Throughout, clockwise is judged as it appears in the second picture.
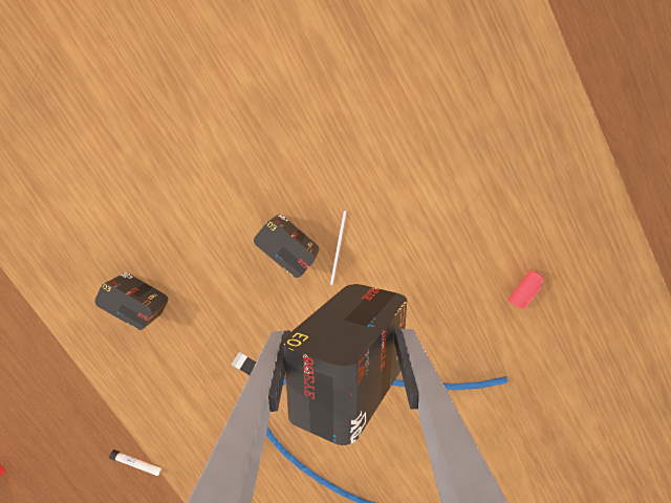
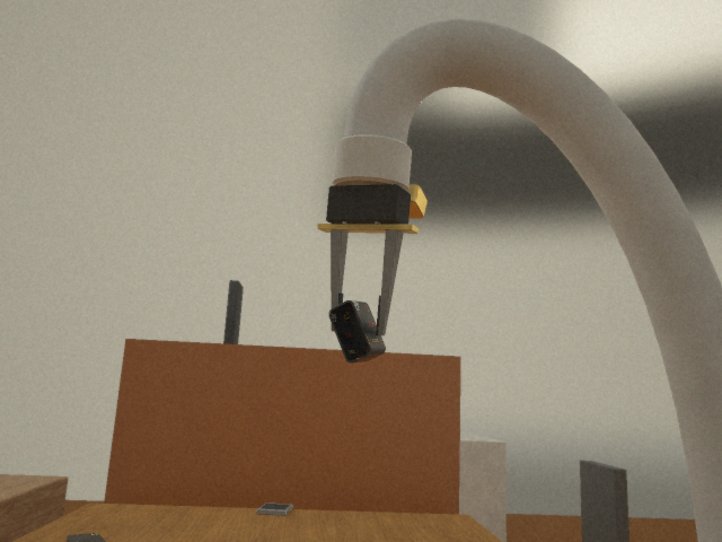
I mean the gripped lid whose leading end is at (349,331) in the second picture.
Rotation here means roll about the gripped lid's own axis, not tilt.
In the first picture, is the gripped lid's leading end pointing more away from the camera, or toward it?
away
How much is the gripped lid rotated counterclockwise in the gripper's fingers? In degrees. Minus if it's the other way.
29.0
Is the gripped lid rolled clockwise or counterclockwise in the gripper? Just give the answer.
counterclockwise
